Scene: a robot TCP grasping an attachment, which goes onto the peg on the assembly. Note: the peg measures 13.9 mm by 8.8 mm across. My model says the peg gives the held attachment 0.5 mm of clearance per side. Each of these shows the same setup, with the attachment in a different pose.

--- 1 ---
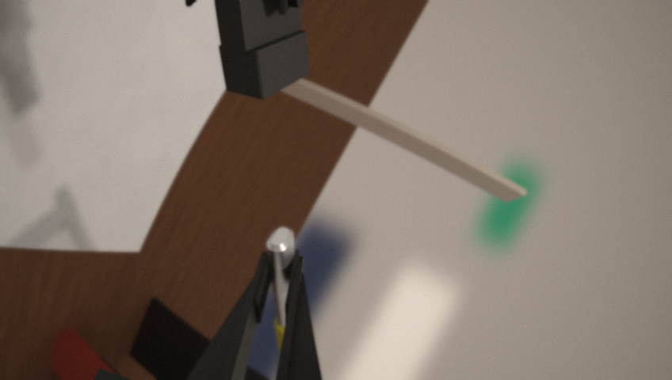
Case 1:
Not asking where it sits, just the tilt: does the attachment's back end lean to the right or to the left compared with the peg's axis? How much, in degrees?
Left, 4.9°
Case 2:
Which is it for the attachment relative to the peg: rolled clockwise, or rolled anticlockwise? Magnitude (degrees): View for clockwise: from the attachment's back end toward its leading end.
Clockwise, 15.0°
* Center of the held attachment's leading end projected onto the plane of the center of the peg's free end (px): [277, 241]
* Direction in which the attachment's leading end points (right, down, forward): [0.02, 0.75, 0.66]

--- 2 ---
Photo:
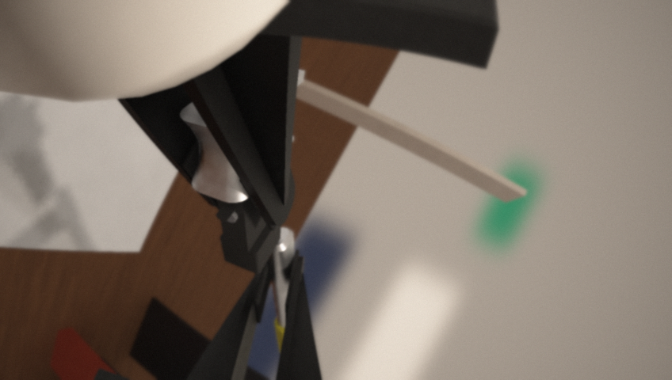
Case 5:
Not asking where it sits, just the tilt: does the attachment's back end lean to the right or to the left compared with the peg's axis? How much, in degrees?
Right, 2.7°
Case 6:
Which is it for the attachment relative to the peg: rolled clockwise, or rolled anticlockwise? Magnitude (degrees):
0.0°
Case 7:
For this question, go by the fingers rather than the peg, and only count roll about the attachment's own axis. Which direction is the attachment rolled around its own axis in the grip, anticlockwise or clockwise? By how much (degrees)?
Clockwise, 0.1°
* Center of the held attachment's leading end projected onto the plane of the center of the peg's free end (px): [253, 251]
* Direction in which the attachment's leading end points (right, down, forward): [-0.12, 0.74, 0.66]

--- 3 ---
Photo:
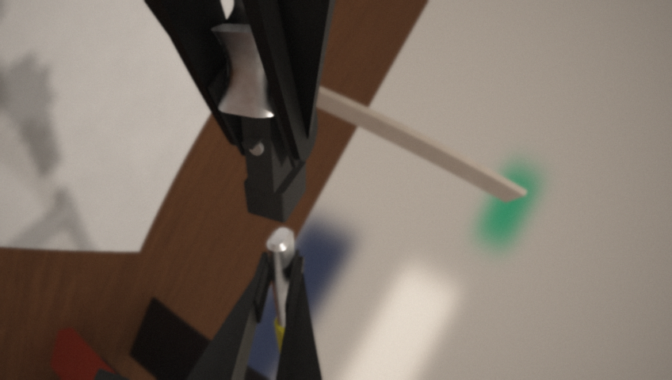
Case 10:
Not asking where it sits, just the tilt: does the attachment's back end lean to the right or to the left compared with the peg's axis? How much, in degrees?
0.0°
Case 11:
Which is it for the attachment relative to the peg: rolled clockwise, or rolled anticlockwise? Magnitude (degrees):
0.0°
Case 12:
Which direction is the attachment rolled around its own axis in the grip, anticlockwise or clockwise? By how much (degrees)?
0.0°
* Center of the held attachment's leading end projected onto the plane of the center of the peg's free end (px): [280, 236]
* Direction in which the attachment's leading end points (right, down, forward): [-0.06, 0.78, 0.62]

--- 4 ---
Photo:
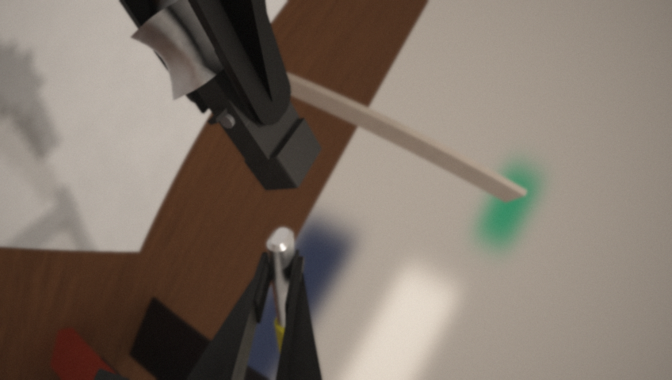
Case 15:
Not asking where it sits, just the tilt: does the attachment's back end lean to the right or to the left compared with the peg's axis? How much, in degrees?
Left, 28.0°
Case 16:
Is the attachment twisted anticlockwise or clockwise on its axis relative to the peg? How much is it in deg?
Clockwise, 5.4°
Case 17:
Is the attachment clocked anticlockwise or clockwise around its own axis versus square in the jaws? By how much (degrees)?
Anticlockwise, 9.7°
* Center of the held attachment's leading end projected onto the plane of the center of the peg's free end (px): [295, 235]
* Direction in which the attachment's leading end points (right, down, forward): [0.42, 0.70, 0.57]

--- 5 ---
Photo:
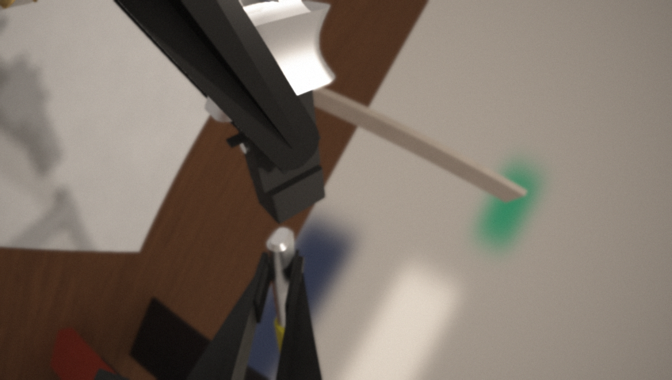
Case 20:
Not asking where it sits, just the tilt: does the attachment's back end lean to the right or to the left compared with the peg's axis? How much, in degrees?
Left, 7.4°
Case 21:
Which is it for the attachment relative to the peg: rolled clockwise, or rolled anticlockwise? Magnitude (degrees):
Clockwise, 33.8°
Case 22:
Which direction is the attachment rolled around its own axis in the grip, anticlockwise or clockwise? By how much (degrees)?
0.0°
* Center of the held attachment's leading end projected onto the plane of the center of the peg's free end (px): [293, 239]
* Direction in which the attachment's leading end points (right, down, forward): [0.06, 0.74, 0.67]

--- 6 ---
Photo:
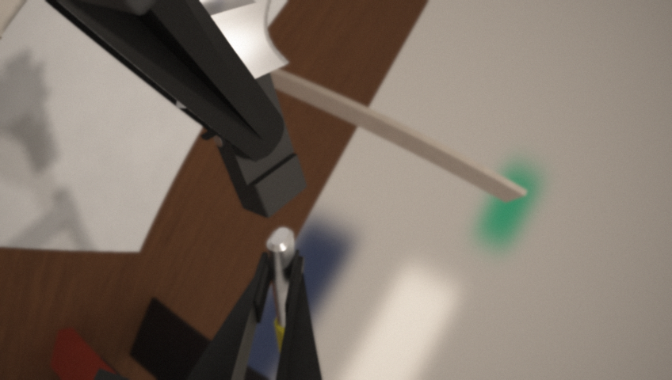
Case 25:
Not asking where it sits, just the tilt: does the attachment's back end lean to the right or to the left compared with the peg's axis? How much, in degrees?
Left, 14.8°
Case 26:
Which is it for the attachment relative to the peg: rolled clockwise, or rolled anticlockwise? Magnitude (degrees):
Clockwise, 20.1°
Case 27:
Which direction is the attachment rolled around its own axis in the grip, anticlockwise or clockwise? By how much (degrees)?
Anticlockwise, 0.7°
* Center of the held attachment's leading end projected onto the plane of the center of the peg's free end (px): [278, 239]
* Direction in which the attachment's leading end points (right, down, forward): [0.22, 0.82, 0.53]

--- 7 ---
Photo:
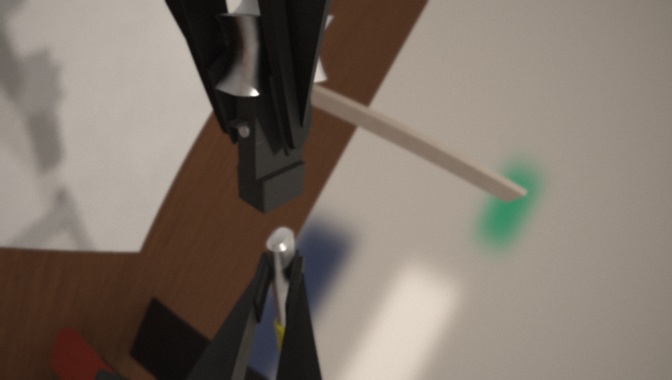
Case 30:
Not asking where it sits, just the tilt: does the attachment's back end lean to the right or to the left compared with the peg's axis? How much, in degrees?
Right, 3.6°
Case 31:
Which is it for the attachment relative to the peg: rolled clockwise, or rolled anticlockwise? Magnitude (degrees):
Clockwise, 21.4°
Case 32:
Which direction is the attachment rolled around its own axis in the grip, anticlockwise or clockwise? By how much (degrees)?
Clockwise, 21.4°
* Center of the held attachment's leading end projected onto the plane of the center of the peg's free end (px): [274, 230]
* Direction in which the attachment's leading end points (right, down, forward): [-0.10, 0.84, 0.53]

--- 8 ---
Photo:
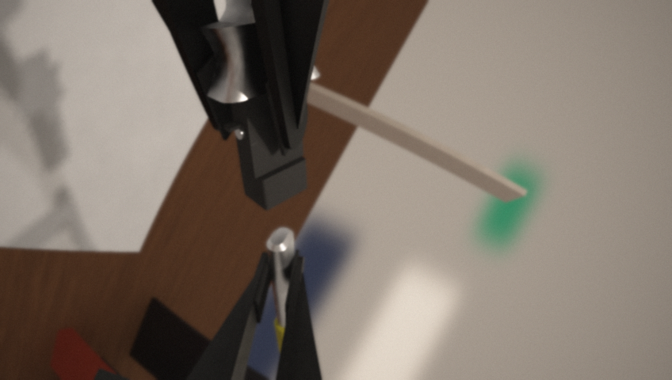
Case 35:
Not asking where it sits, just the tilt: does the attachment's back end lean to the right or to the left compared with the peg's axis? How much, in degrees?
Left, 2.6°
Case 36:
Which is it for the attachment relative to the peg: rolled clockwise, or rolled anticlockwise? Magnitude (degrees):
Clockwise, 26.5°
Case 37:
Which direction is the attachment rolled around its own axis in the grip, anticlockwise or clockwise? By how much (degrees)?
Clockwise, 26.5°
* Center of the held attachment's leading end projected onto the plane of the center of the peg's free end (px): [278, 223]
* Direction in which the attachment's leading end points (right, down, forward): [-0.01, 0.81, 0.58]
